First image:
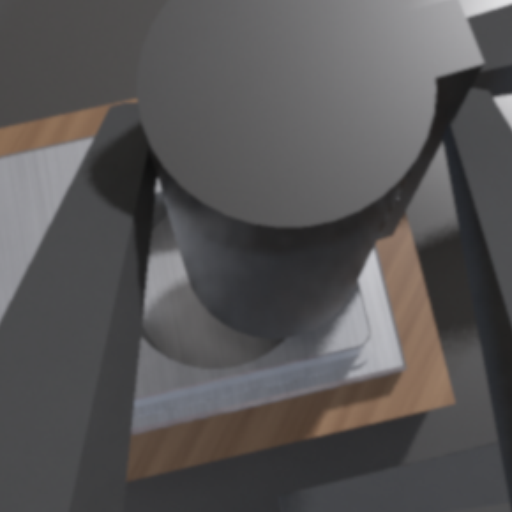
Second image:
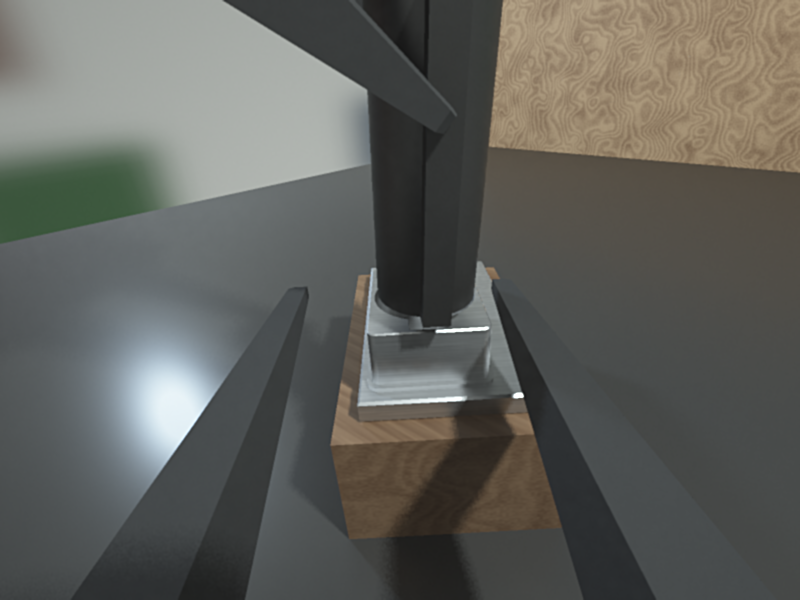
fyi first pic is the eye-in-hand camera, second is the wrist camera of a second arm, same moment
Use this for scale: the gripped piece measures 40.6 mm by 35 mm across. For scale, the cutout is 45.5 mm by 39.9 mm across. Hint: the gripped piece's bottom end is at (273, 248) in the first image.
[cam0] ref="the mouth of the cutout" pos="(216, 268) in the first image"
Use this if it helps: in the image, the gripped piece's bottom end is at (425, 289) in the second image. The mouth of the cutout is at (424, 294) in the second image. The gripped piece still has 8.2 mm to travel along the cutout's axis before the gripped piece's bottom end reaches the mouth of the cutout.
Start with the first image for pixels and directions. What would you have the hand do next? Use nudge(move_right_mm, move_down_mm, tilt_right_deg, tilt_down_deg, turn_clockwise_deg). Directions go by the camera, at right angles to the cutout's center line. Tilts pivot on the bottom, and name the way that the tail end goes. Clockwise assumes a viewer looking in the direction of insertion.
nudge(-11.8, 2.6, -3, 3, 5)
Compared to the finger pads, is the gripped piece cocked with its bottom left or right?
left
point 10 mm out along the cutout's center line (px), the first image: (211, 260)
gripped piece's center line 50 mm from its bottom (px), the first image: (279, 174)
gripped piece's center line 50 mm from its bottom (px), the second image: (428, 145)
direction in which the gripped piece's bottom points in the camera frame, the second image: [0.01, 0.84, 0.54]
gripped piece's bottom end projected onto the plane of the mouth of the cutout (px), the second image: (426, 309)
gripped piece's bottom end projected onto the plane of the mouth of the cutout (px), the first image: (274, 255)
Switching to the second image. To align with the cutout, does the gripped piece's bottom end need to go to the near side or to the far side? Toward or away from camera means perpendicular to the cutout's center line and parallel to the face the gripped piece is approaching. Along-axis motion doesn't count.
far side
